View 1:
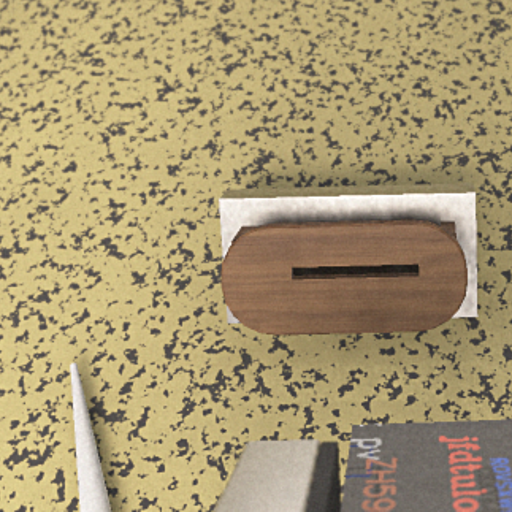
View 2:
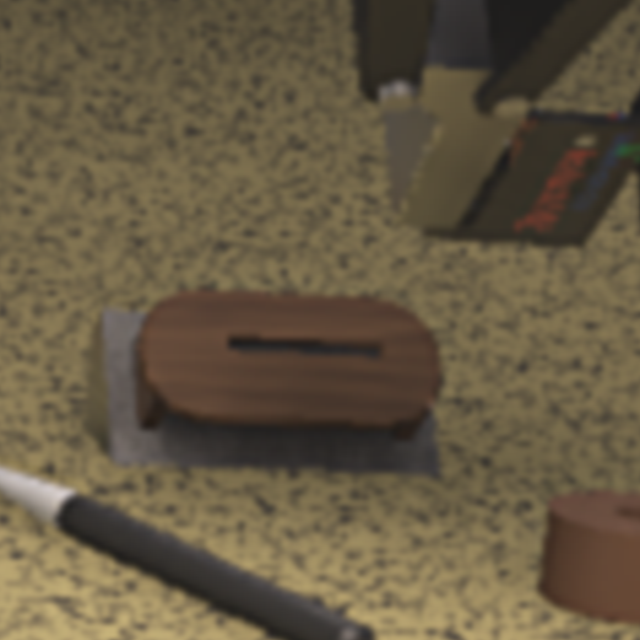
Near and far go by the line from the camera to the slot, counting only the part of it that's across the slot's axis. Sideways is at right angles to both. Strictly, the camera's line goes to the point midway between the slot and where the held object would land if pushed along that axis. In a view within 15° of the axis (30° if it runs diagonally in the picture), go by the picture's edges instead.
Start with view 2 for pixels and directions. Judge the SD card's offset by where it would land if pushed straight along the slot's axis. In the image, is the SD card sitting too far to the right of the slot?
Yes
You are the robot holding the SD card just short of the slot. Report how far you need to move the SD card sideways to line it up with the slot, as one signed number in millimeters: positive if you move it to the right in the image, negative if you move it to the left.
-16.5 mm
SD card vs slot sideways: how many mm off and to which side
16.5 mm, right
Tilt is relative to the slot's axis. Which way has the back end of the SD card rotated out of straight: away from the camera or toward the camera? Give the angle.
Away from the camera, 2.8°
